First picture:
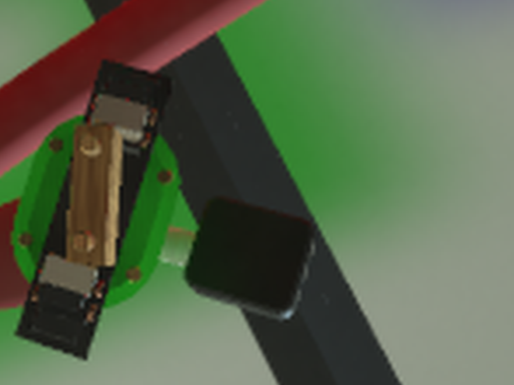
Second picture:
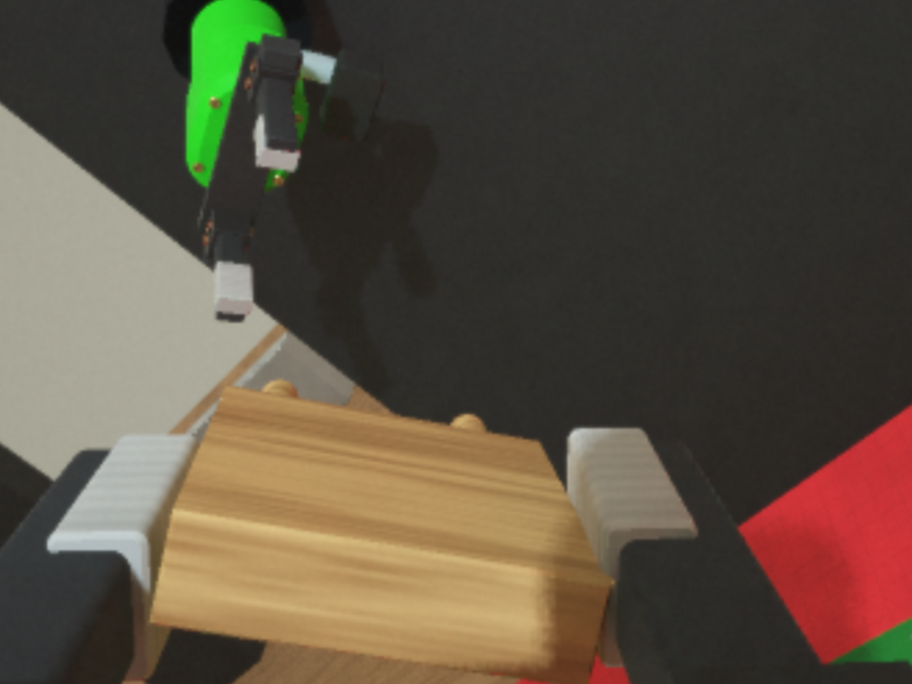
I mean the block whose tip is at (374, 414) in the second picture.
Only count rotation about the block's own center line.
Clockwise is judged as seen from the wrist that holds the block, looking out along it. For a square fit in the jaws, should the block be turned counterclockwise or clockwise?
counterclockwise
